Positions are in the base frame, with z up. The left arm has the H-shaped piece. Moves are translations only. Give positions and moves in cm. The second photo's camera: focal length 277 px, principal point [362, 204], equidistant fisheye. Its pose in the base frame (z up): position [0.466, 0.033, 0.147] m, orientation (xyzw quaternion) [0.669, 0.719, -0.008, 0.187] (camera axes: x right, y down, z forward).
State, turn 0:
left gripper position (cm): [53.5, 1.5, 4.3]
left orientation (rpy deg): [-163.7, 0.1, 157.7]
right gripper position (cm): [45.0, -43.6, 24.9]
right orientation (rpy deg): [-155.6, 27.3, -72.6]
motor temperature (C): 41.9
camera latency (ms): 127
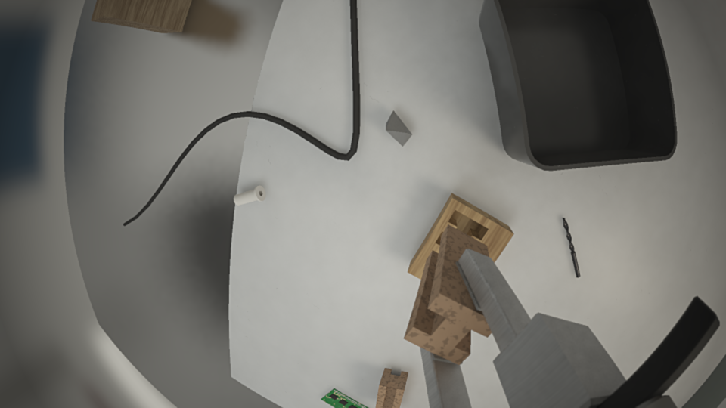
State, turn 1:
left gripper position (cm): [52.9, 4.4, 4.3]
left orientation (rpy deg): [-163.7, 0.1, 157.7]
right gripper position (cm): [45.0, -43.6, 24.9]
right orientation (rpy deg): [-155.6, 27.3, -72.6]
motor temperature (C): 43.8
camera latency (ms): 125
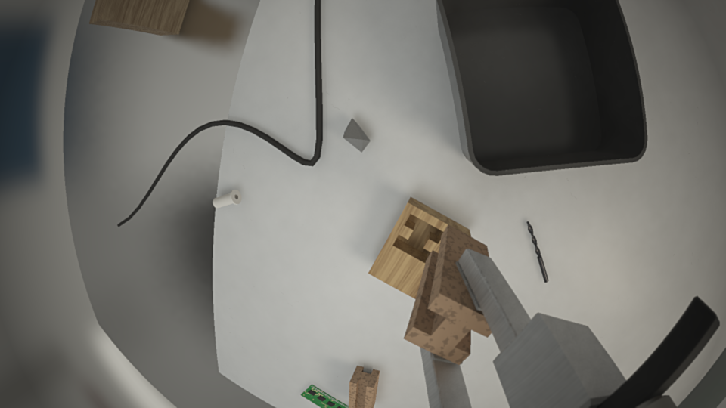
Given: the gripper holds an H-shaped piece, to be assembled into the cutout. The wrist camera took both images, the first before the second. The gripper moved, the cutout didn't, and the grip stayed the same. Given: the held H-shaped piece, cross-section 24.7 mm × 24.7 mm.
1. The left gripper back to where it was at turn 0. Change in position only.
[0.6, -2.9, 0.0]
